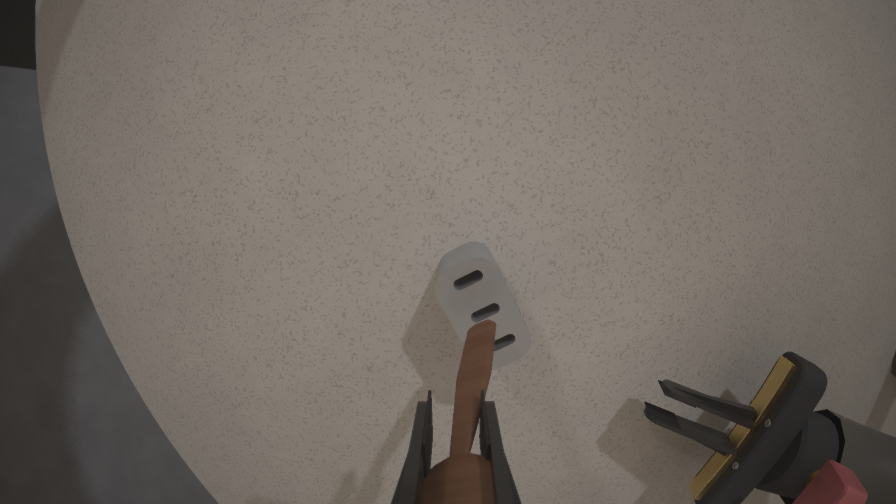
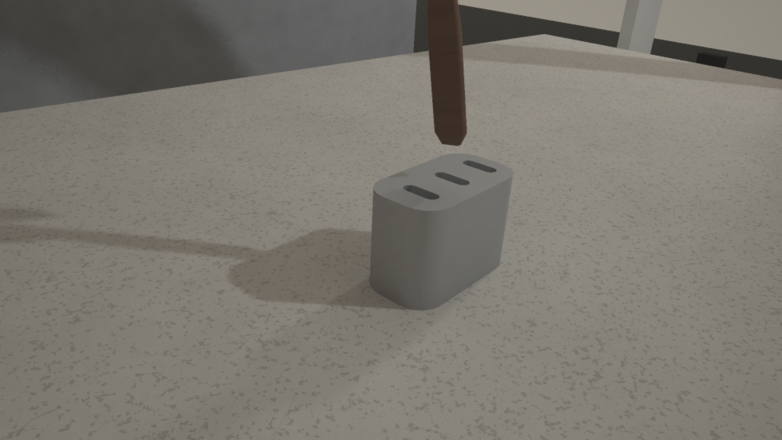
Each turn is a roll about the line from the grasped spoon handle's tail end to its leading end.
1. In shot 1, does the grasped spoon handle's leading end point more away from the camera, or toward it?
Away

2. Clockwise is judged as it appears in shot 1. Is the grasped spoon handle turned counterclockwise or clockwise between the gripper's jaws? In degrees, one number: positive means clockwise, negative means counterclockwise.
-27

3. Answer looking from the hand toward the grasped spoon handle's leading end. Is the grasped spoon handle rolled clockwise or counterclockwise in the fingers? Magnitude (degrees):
27° counterclockwise
